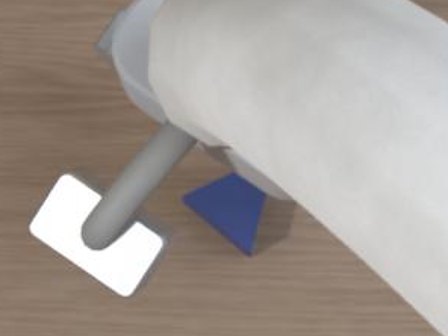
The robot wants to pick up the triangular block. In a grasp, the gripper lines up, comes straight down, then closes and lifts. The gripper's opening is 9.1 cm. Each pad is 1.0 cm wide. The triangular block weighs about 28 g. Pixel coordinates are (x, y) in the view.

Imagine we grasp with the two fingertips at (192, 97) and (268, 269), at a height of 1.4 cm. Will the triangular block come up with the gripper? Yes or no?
Yes
